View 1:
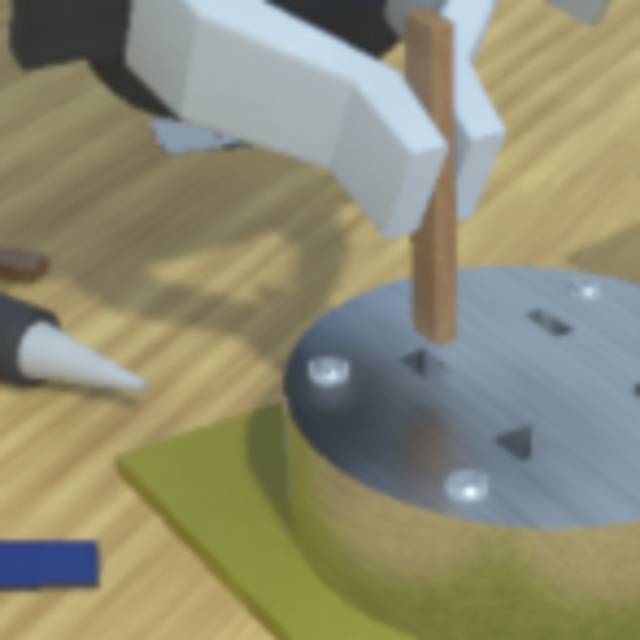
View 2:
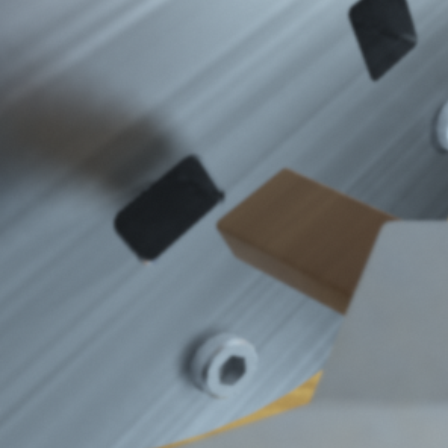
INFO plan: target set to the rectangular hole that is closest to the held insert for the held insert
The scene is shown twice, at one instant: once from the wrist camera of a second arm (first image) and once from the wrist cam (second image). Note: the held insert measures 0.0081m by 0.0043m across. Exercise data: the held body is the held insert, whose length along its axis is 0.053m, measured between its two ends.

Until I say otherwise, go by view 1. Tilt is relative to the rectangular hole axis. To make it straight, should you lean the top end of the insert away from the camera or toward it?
toward

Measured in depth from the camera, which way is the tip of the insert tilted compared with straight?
Toward the camera

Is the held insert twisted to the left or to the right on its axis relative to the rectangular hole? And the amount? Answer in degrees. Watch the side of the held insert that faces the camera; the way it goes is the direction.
left, 1°

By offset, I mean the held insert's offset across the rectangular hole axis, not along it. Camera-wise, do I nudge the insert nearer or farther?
farther

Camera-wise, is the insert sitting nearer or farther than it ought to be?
nearer

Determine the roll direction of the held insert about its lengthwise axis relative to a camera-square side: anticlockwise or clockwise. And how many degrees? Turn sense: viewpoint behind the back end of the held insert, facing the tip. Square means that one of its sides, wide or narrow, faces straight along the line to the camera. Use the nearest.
Can't tell exactly from this view: somewhere between 19° anticlockwise and 62° anticlockwise. I'd look again from closer, or from another side.
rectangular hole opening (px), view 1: (424,363)
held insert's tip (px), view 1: (434,335)
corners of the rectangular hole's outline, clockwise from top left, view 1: (396,356), (422,347), (452,370), (426,379)
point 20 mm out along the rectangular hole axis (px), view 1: (425,258)
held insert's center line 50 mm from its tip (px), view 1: (429,36)
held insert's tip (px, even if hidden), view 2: (259,211)
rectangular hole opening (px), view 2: (172,210)
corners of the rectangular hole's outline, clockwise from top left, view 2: (110,222), (195,151), (226,199), (149,267)
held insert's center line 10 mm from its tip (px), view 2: (343,253)
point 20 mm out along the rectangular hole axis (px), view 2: (347,287)
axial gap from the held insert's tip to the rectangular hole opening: 7 mm
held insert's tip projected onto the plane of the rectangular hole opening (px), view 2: (201,187)
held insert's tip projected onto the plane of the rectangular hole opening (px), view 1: (434,371)

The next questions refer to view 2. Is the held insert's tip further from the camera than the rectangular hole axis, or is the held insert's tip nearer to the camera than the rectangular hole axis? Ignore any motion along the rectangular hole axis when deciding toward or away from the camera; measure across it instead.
further
